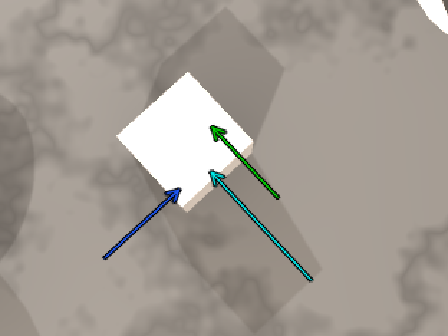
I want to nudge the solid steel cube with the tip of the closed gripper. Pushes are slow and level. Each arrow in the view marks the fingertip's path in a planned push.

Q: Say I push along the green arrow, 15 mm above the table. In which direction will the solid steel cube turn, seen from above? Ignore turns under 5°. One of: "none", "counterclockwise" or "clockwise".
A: counterclockwise
